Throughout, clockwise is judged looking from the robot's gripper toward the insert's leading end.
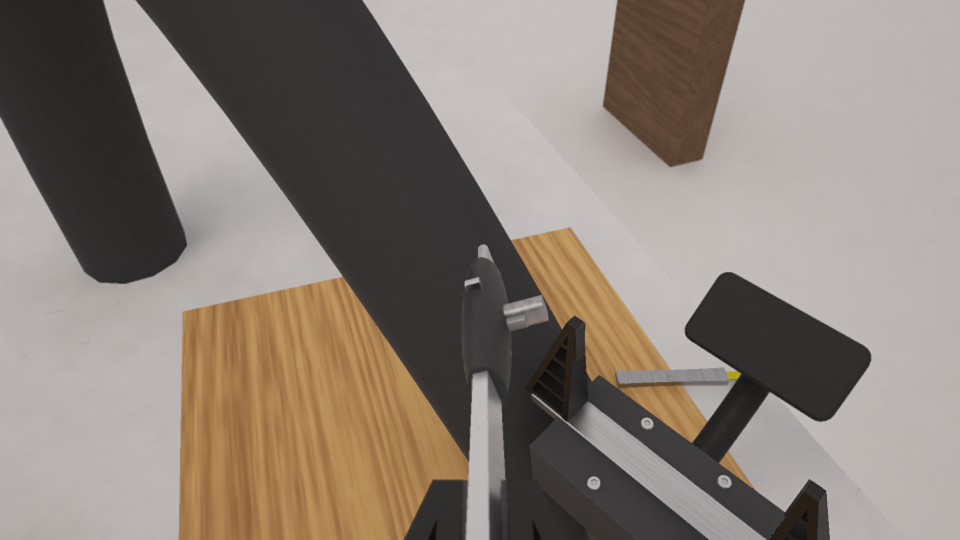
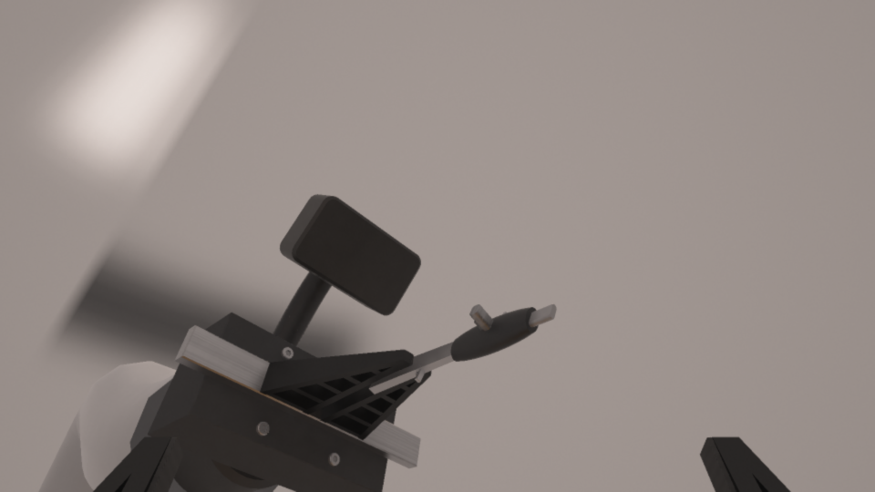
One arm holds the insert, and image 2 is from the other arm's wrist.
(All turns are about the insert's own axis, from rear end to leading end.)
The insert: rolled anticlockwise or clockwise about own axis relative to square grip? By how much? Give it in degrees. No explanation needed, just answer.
anticlockwise, 18°
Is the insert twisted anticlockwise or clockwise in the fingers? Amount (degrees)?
anticlockwise, 18°
